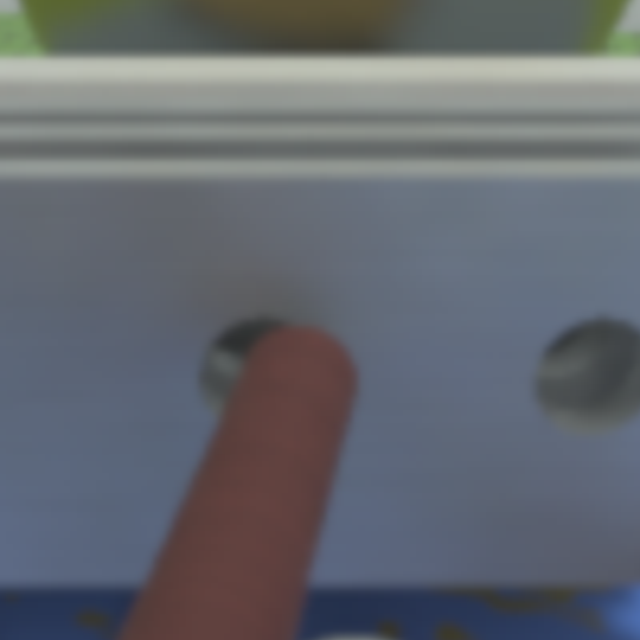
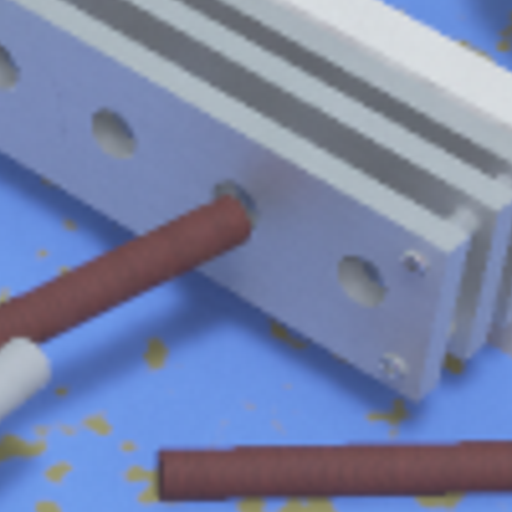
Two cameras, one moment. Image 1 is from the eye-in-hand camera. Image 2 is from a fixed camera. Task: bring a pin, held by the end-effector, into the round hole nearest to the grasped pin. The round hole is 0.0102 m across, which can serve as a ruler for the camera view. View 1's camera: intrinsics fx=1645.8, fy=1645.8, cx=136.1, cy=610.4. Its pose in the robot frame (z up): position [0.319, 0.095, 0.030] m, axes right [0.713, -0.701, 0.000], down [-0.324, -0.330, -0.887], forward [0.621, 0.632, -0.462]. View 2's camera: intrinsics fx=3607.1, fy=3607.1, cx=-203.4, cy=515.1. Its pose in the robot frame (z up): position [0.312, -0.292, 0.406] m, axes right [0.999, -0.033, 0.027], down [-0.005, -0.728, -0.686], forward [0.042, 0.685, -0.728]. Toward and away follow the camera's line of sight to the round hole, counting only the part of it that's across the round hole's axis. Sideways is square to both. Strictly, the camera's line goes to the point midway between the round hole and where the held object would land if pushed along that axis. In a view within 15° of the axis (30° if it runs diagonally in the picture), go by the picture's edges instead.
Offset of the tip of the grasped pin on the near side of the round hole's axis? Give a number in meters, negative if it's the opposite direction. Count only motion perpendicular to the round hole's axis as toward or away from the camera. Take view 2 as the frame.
+0.0024
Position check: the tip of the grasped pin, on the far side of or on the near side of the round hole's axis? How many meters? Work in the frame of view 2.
near side, 0.0024 m
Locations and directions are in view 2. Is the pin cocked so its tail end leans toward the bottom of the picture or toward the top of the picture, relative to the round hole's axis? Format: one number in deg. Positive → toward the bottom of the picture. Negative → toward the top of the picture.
-10
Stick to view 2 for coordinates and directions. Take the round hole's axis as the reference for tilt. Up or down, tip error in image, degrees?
Down 10°
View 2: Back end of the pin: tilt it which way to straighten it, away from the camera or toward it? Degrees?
Toward the camera, 6°
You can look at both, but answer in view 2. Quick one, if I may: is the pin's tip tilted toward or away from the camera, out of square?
Toward
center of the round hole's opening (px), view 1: x=261, y=377
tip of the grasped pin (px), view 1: x=299, y=381
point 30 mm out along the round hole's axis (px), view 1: x=291, y=530
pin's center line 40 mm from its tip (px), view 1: x=220, y=606
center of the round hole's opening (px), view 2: x=234, y=206
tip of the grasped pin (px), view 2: x=233, y=219
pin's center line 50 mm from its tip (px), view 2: x=8, y=330
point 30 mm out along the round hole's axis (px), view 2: x=127, y=289
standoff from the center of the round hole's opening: 0.0042 m
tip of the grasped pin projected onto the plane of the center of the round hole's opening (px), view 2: x=248, y=208
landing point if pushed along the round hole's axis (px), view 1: x=295, y=364
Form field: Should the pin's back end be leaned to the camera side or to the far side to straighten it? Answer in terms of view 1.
The back end should be leaned 3° to the far side.
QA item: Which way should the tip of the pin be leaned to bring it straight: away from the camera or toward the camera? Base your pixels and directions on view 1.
The tip should be leaned 3° toward the camera.
